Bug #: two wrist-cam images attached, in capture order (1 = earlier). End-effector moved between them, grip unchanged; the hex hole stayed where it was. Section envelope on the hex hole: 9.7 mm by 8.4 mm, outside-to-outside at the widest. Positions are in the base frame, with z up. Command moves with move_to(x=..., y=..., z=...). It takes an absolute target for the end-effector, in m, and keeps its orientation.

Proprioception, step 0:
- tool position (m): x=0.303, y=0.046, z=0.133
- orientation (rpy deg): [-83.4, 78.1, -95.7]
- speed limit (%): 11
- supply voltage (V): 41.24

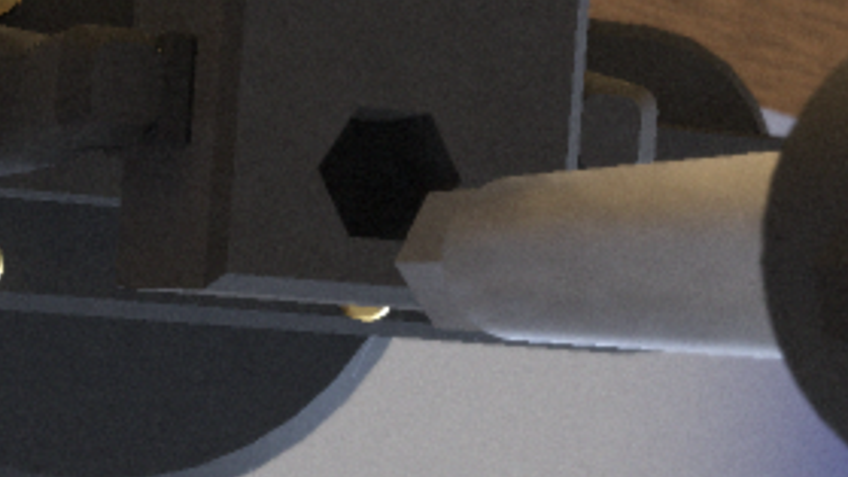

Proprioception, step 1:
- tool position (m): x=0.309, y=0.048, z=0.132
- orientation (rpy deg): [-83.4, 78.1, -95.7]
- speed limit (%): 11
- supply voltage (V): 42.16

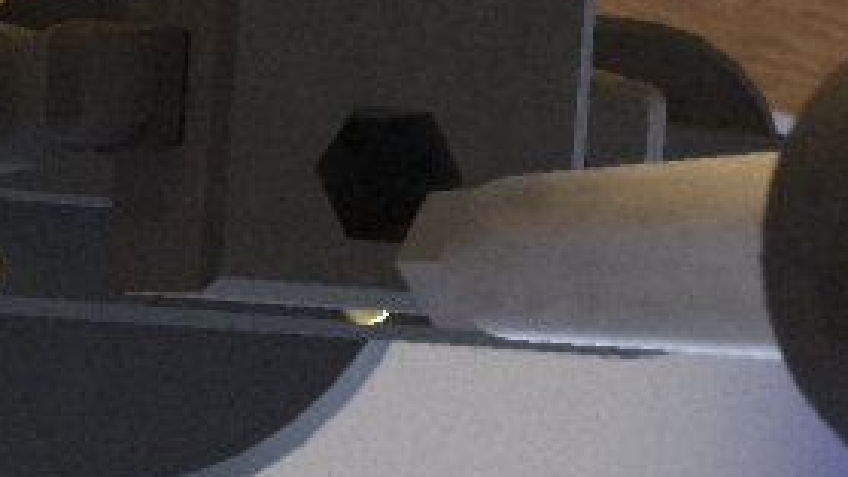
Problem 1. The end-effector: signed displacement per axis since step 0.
x=0.006, y=0.002, z=-0.001
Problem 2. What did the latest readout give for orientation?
[-83.4, 78.1, -95.7]
